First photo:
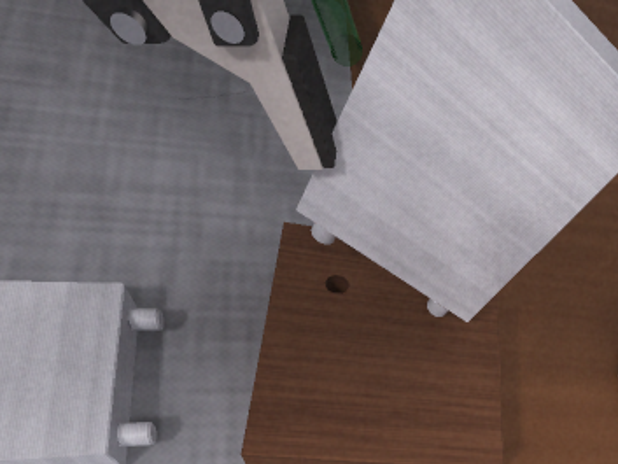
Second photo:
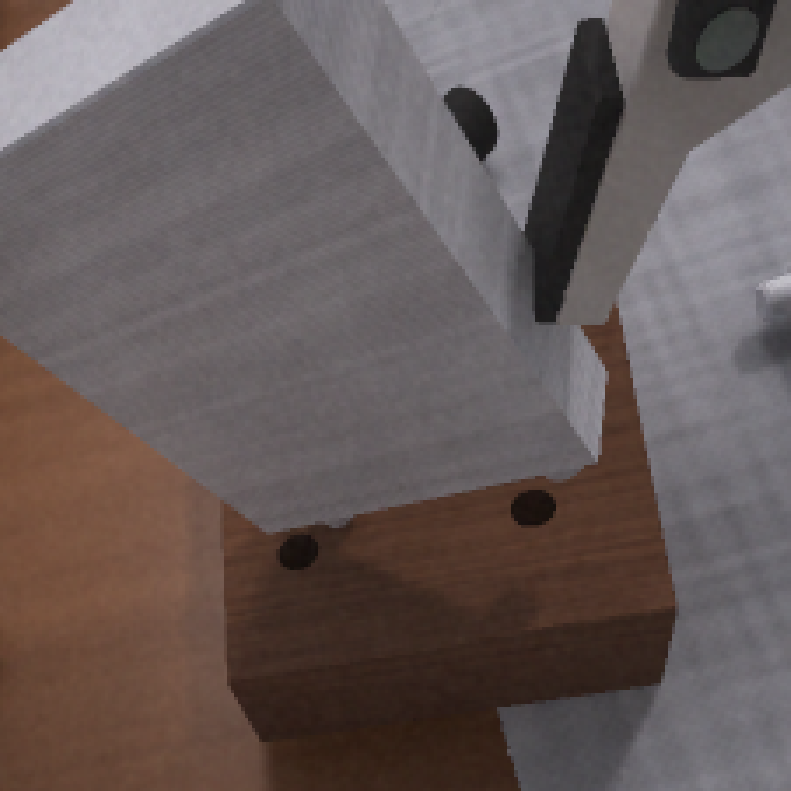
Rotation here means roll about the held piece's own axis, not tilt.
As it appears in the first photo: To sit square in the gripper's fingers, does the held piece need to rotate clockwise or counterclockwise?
counterclockwise
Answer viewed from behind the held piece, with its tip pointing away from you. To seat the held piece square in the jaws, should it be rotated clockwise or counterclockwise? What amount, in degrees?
counterclockwise, 12°
